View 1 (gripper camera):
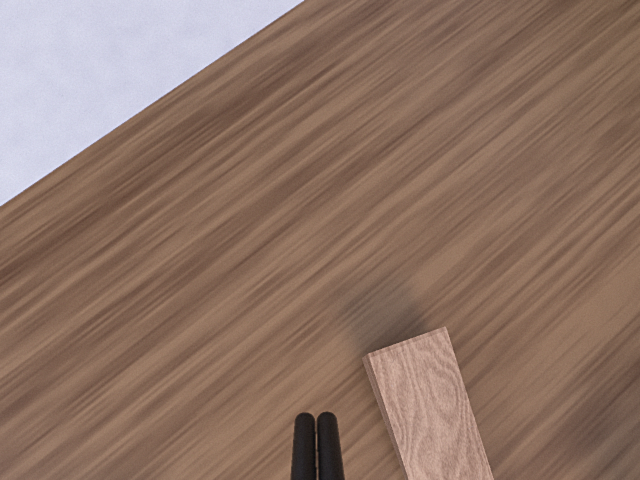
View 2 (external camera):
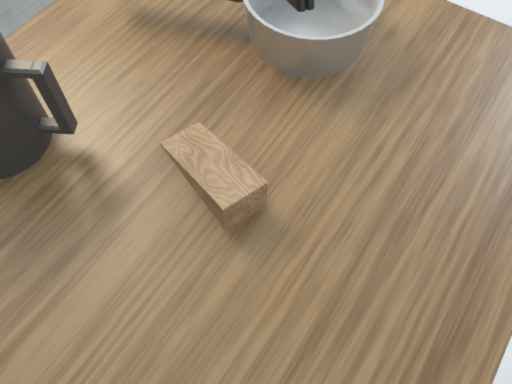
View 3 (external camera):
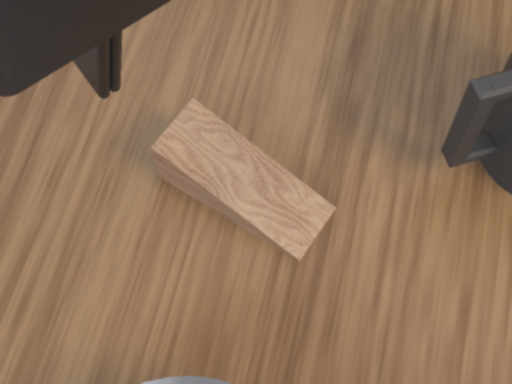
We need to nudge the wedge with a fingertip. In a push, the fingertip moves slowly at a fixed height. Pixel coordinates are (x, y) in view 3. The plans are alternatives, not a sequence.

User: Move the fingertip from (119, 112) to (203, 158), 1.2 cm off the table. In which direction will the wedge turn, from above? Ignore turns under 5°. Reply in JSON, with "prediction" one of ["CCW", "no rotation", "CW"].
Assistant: {"prediction": "no rotation"}

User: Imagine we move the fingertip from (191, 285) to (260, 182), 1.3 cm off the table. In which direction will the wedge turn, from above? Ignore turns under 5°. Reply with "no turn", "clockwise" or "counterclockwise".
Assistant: counterclockwise

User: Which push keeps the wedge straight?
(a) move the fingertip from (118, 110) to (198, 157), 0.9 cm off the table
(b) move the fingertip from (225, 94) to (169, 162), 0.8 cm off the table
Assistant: (a)

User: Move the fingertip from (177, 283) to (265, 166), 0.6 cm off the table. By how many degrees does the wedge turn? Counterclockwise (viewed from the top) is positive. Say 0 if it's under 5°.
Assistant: 46

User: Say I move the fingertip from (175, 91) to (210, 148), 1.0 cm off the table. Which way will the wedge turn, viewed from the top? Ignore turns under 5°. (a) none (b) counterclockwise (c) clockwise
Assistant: a

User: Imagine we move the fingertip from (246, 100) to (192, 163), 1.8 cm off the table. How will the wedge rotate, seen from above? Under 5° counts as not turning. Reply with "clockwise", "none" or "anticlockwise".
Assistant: anticlockwise

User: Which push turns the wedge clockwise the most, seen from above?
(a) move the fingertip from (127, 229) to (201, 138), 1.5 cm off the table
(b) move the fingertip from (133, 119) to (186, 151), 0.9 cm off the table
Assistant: (a)
